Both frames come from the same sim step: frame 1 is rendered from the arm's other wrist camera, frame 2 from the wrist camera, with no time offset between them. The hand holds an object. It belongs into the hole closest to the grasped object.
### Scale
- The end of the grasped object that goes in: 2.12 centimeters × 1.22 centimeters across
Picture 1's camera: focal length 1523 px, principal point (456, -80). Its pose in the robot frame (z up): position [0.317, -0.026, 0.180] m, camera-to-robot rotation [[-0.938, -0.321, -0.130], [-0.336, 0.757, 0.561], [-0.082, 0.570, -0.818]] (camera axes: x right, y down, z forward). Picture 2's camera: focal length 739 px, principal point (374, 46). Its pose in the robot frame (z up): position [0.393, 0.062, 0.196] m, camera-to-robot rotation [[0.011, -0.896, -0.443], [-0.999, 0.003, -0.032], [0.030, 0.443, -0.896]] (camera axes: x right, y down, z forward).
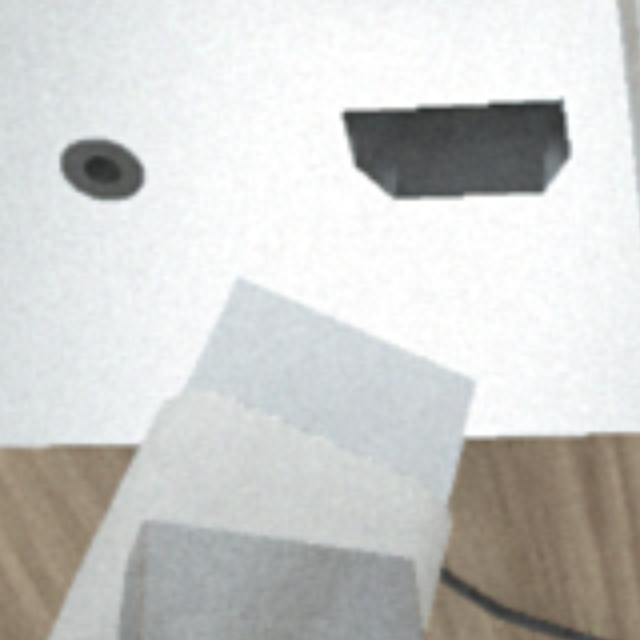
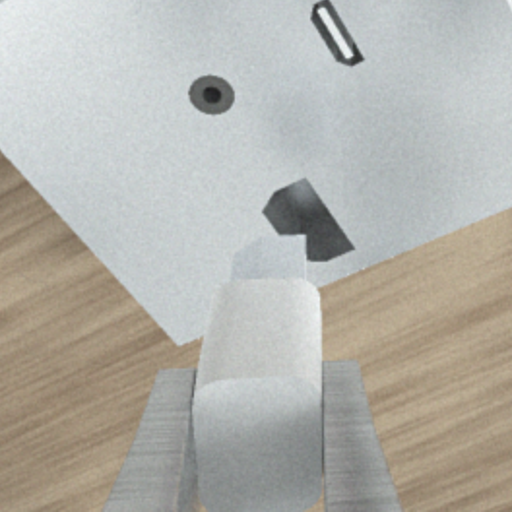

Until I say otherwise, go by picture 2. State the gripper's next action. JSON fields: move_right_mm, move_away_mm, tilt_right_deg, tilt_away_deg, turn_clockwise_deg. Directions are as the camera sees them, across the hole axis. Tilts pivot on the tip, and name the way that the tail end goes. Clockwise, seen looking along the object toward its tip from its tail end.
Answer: {"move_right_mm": 5.2, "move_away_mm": 6.6, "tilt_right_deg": -2, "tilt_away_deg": 9, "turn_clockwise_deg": -28}
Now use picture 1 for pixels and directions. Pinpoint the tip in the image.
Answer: (335, 372)
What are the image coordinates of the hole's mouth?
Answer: (459, 152)
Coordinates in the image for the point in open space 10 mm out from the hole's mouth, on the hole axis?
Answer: (450, 229)
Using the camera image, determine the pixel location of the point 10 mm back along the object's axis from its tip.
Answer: (301, 466)
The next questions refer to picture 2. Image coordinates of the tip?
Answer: (271, 288)
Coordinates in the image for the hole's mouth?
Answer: (305, 225)
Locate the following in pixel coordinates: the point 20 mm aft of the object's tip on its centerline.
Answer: (265, 371)
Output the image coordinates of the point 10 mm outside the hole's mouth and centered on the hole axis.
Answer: (302, 258)
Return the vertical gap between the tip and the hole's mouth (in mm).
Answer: 25.2
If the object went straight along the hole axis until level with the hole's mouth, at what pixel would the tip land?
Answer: (283, 197)
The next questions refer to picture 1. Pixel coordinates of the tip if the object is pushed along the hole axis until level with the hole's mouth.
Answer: (374, 159)
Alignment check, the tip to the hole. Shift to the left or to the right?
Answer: right
